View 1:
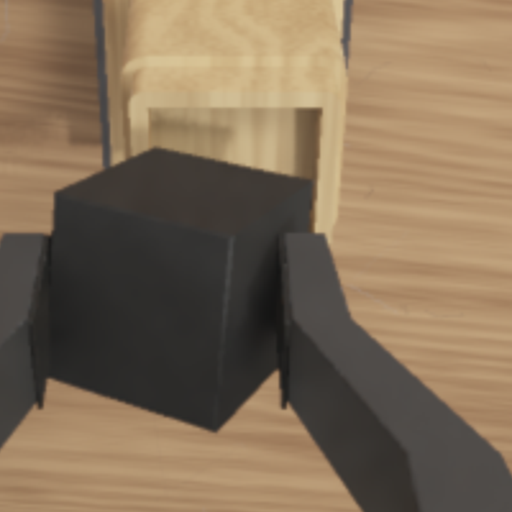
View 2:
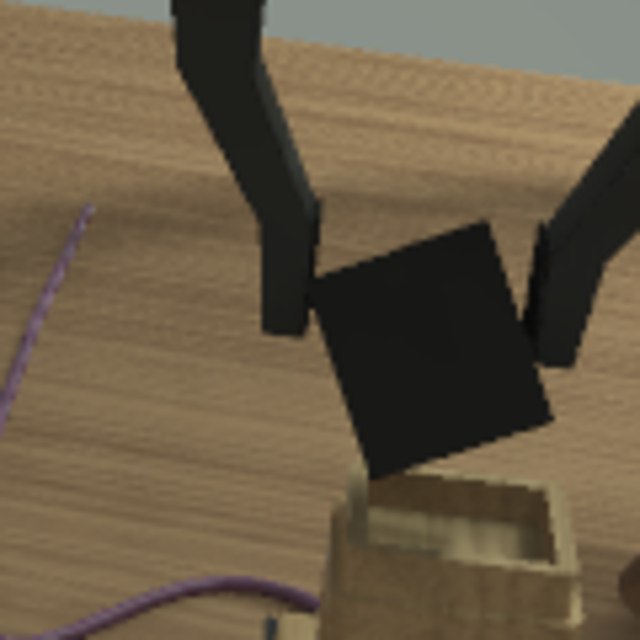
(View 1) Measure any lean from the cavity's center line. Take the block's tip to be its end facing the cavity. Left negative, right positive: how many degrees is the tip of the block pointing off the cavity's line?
25°

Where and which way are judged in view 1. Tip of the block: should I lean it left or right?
Left.

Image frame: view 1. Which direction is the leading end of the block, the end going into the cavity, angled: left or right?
right

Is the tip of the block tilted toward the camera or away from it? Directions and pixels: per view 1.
away

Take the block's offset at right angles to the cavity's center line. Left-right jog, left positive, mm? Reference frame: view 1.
-2 mm

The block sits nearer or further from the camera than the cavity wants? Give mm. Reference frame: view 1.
Further, 4 mm.

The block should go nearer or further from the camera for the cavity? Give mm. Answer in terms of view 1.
Nearer, 4 mm.
